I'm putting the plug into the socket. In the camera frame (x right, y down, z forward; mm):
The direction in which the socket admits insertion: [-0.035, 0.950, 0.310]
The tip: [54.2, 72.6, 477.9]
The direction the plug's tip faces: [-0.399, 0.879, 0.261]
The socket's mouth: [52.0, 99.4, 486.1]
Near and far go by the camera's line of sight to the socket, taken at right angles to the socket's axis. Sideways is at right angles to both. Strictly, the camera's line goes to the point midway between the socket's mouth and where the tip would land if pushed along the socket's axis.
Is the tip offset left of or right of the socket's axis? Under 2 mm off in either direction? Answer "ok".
ok
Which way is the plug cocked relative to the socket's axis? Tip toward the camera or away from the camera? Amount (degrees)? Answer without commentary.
Toward, 5 deg
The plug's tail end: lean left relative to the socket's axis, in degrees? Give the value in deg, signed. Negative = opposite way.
-21
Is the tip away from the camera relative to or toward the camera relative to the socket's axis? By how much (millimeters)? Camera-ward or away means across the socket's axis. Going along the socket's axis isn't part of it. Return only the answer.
Away, 0.7 mm
